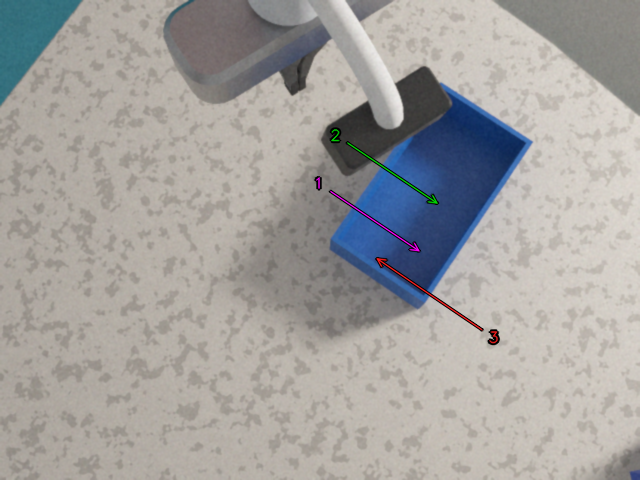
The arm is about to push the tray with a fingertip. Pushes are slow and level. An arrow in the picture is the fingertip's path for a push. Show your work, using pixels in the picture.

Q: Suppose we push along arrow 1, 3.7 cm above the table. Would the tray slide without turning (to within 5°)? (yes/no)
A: Center of mass: [428, 198]
Path: [330, 191] to [418, 250]
Looking along the push, its line passes 4.4 cm right of the center of mass.
Pushing on the right turns it counterclockwise.
Answer: no
